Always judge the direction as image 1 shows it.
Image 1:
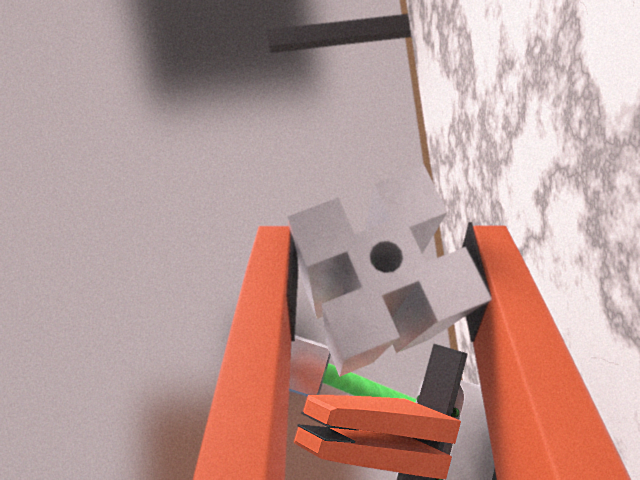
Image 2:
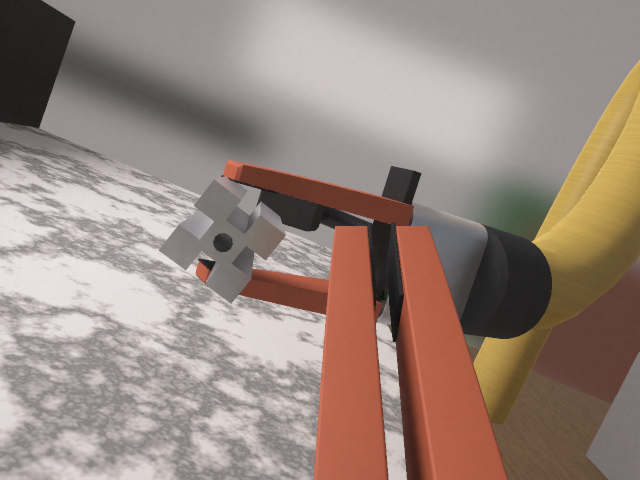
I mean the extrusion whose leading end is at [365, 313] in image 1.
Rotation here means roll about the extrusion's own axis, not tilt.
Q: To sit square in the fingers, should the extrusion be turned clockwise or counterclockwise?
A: Clockwise
